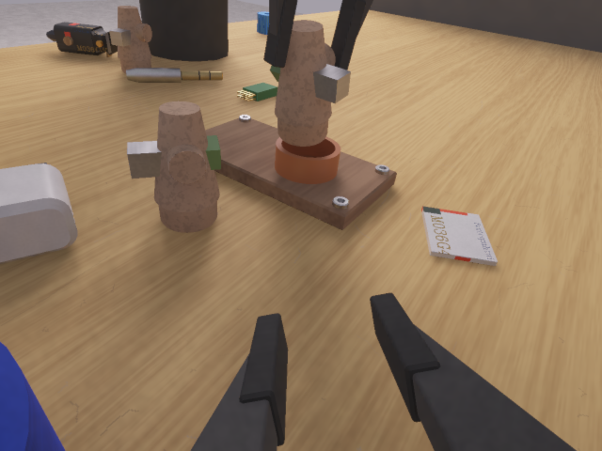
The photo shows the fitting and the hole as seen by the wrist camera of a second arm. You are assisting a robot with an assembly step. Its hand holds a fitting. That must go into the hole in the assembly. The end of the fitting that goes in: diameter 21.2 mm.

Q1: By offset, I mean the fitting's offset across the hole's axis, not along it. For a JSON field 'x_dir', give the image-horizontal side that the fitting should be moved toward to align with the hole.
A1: right
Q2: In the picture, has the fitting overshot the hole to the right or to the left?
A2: It has overshot to the left.
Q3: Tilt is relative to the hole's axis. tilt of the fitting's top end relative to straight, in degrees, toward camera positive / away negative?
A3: +9°
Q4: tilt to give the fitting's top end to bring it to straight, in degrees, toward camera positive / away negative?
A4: -9°
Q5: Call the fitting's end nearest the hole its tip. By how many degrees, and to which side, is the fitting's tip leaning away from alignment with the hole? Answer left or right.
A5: 4 degrees, right
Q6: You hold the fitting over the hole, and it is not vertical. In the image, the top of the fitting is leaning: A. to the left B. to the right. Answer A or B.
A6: A
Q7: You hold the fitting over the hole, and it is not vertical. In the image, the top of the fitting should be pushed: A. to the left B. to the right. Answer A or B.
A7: B
